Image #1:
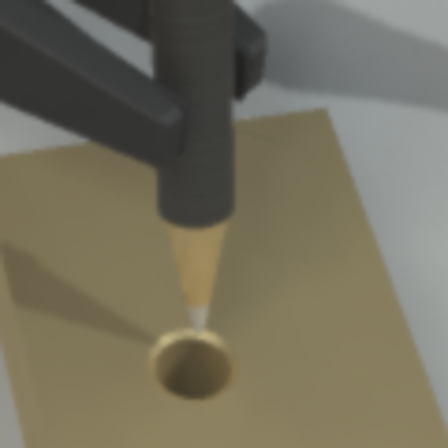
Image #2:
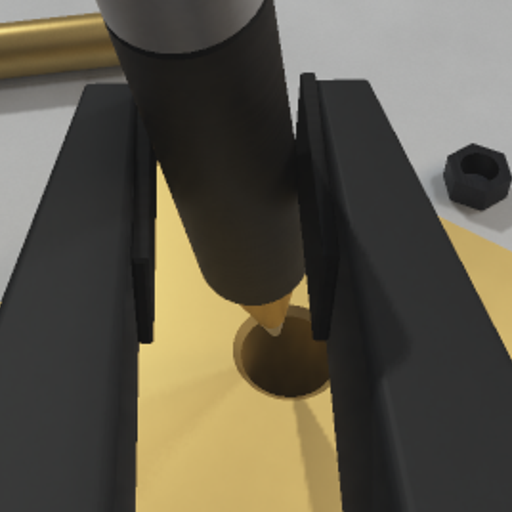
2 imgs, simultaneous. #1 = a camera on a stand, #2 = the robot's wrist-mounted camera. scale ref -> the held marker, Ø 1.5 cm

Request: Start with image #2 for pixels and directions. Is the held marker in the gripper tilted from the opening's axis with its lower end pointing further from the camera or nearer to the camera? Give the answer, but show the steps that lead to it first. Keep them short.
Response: Lower end at [275, 331]
50 mm back along its center line: [237, 187]
If it were straight, that would be at [293, 104]
The difference has a component of 76.4 px nearer to the camera
At about 6.05 px/mm, that's 76.4 / 6.05 = 12.6 mm
Its rear end leans asin(12.6 / 50) = 15° that way, so its lower end points further from the camera
So: Further
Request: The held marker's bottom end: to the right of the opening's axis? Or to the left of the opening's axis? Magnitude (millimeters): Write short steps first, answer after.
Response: Lower end at [275, 331], opening at [288, 350]
Gap along the axis ≈ 7.6 mm
Pushed straight in, it lands at [273, 357]
Its miss has a component of 14.6 px to the left
Scale that way ≈ 6.17 px/mm
Offset = 14.6 / 6.17 = 2.4 mm
So: 2.4 mm left
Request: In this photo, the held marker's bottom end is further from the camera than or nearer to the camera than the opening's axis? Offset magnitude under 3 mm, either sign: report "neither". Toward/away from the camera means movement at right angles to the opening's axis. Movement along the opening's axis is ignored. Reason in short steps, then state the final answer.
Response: Image #2: lower end at [275, 331], opening at [288, 350]
Image #1: lower end at [198, 332], opening at [192, 364]
Let g be the gap along the axis, d the offset away from image #2's camera, and s the offset to the right in image #2
s ≈ -2.4 mm
In image #2 it looks 2.7 mm out along the axis: 0.54 g + 0.84 d + 0.01 s = 2.7
In image #1 it looks 6.7 mm out along the axis: 0.58 g - 0.56 d - 0.59 s = 6.7
Solving: g = 7.6 mm, d = -1.6 mm
So: neither
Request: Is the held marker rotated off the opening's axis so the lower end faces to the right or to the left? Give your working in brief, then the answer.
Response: Lower end at [275, 331]
50 mm back along its center line: [237, 187]
If it were straight, that would be at [293, 104]
The difference has a component of 46.9 px to the left
At about 8.33 px/mm, that's 46.9 / 8.33 = 5.6 mm
Its rear end leans asin(5.6 / 50) = 6° that way, so its lower end points to the right
So: Right
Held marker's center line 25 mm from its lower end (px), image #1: [196, 232]
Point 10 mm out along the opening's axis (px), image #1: [196, 336]
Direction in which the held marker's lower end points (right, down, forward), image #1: [0.14, 0.81, 0.57]
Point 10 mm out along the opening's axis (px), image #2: [291, 315]
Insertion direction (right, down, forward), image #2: [0.01, 0.69, 0.73]
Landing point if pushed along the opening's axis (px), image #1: [196, 353]
